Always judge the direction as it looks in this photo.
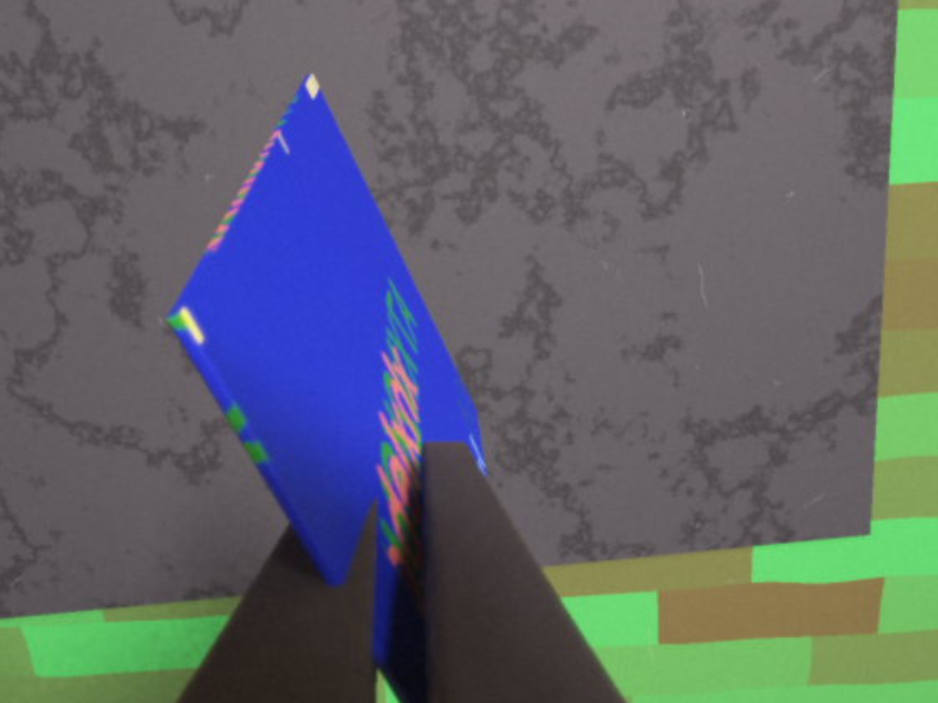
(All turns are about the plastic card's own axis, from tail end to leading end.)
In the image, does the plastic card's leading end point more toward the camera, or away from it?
away
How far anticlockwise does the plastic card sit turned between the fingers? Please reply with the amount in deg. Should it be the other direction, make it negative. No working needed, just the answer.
25.0
